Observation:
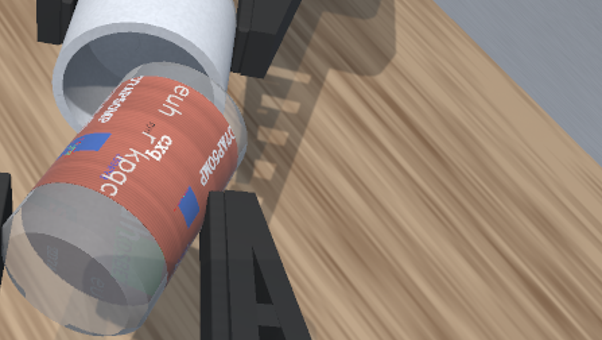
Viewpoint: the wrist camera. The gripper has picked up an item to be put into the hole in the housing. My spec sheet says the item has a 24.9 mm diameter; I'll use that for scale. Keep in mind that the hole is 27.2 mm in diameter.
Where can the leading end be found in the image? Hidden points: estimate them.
(183, 117)
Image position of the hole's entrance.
(137, 96)
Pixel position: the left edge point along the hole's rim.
(62, 80)
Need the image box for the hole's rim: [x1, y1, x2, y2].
[63, 32, 214, 152]
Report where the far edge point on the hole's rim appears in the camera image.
(127, 150)
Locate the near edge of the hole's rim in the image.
(148, 34)
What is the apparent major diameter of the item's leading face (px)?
119
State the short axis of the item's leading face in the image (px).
87
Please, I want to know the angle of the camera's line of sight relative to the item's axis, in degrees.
44
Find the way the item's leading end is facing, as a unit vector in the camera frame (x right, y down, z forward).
[0.47, -0.67, 0.57]
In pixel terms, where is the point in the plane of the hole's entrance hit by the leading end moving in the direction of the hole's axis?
(186, 105)
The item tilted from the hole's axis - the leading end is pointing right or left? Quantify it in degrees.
17 degrees right
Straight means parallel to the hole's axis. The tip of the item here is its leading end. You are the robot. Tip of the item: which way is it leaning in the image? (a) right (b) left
a
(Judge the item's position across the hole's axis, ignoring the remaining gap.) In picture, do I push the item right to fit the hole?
No
